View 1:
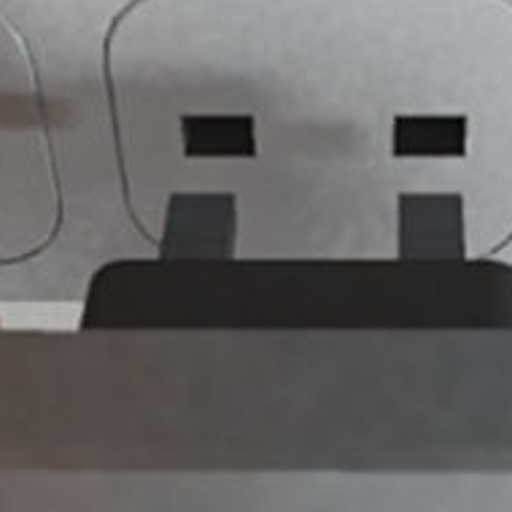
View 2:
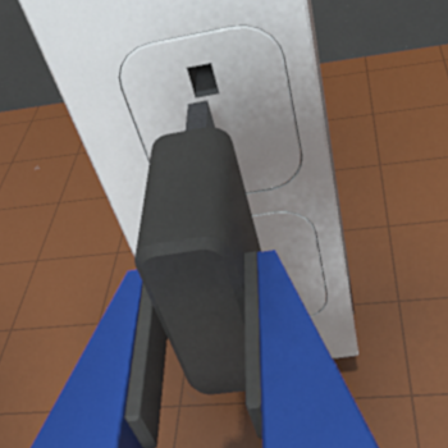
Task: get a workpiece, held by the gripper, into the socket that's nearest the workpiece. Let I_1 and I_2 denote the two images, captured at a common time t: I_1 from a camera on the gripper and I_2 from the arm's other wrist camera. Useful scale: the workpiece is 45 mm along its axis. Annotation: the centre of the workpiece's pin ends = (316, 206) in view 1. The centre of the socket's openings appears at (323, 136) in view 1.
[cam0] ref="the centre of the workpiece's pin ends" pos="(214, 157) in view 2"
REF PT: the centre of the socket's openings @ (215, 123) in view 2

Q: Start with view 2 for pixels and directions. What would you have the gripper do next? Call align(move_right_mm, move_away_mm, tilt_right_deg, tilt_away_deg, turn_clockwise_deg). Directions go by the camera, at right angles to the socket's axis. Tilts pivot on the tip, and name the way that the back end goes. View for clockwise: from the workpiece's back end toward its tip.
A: align(-0.1, -0.2, 0, 0, 0)

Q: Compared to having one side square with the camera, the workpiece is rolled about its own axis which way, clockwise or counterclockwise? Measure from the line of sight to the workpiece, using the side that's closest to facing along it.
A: counterclockwise

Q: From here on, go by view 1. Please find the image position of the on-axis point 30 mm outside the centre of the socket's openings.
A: (310, 330)

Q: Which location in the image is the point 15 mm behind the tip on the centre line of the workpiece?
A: (310, 306)

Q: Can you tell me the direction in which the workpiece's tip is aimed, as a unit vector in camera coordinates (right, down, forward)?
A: [0.02, -0.68, 0.73]

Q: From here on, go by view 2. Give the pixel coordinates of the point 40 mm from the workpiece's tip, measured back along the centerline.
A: (208, 306)

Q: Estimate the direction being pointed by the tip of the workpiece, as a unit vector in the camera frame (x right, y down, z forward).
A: [0.02, -0.68, 0.73]

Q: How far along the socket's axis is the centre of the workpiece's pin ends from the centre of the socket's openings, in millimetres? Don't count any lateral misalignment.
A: 12 mm

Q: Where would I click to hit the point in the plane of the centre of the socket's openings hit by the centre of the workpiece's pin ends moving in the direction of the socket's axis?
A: (215, 123)

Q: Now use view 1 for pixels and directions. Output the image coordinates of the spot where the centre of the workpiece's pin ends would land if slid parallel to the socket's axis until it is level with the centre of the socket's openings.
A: (321, 136)
